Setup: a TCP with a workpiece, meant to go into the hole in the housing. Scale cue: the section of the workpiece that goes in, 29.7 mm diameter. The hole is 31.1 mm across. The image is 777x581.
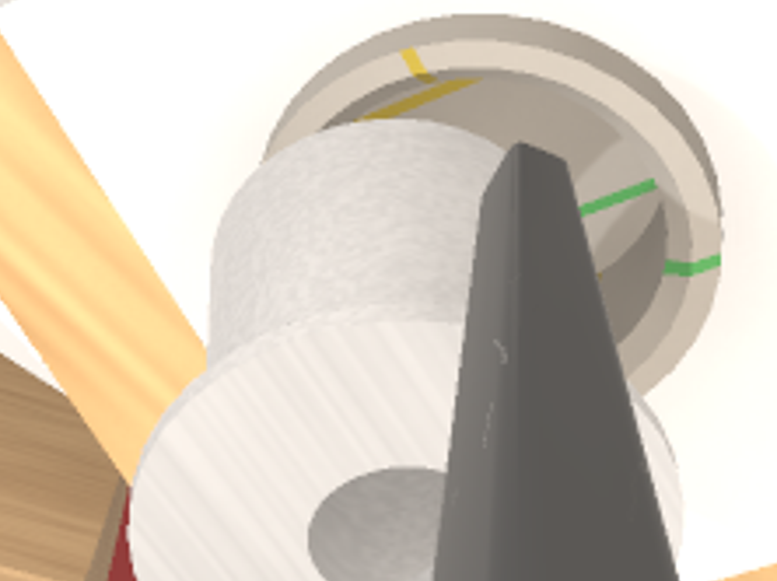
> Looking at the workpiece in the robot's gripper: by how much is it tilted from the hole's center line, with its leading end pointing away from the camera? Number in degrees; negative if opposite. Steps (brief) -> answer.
If it were straight, the workpiece would be seen about 33° from end-on
It's seen about 37° from end-on
Its tail end leans 37 - 33 = 4° further from the camera, so its leading end points nearer to the camera
=> -4
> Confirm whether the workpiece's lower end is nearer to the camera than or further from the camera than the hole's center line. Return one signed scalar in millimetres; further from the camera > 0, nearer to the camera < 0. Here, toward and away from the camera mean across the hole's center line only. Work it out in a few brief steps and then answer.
Leading end at (387, 268), hole at (479, 253)
Gap along the axis ≈ 3.2 mm
Pushed straight in, it lands at (392, 248)
Its miss has a component of 9.4 px further from the camera
Scale that way ≈ 10.0 px/mm
Offset = 9.4 / 10.0 = 0.9 mm
=> 0.9
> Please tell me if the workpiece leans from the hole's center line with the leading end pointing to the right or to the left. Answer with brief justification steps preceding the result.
Leading end at (387, 268)
30 mm back along its center line: (402, 511)
If it were straight, that would be at (342, 488)
The difference has a component of 63.1 px to the right
At about 13.69 px/mm, that's 63.1 / 13.69 = 4.6 mm
Its tail end leans asin(4.6 / 30) = 9° that way, so its leading end points to the left
=> left
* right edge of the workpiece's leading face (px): (563, 282)
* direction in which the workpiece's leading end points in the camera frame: [0.03, -0.64, 0.77]
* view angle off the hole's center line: 32 degrees
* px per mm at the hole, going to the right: 11.9
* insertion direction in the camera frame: [0.18, -0.58, 0.80]
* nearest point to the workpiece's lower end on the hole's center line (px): (476, 274)
